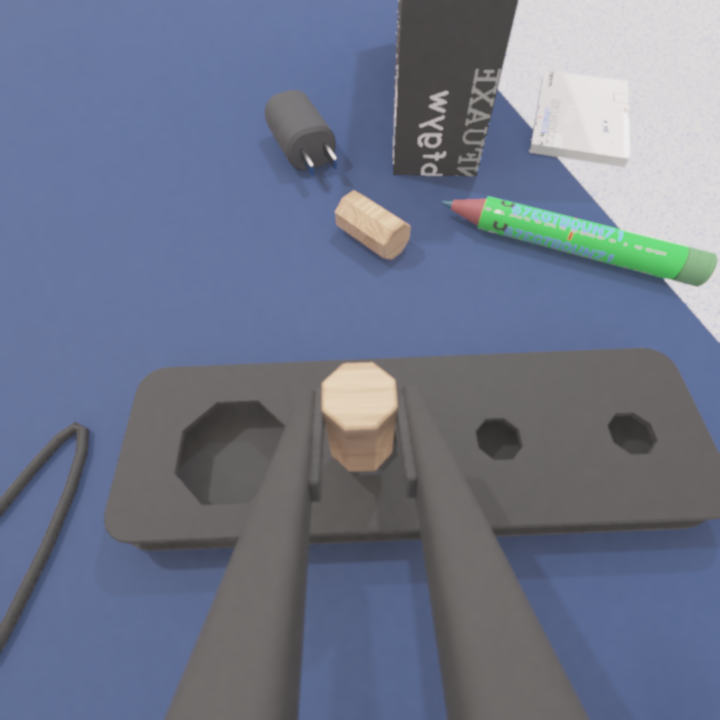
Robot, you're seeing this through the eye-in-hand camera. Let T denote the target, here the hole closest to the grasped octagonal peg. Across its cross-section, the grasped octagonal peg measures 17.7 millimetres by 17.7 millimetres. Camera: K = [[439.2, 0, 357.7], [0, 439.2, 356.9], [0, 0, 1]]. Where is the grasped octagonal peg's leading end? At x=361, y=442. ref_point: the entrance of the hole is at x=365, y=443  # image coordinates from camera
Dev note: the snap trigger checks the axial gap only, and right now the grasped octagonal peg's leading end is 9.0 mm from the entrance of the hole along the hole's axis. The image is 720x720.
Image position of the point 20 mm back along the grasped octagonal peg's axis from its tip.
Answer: x=360, y=415
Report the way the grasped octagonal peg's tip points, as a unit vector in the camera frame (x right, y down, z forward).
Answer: [0.02, 0.53, 0.85]
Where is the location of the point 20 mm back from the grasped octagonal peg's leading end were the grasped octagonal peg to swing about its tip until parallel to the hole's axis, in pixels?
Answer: x=360, y=415
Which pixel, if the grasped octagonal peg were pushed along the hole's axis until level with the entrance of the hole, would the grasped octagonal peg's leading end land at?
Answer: x=361, y=453
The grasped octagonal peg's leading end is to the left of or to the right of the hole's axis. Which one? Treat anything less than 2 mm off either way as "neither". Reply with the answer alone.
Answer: neither
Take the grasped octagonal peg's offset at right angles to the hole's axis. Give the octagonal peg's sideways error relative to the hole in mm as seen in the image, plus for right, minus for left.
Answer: -1 mm
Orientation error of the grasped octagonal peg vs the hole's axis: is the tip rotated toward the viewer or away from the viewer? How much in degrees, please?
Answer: 0 degrees
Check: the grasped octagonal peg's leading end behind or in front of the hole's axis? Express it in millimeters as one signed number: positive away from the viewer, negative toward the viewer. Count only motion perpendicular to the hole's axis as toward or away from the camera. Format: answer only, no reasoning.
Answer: -3
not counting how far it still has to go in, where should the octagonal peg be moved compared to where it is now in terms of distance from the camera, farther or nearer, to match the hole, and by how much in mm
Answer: farther, 3 mm
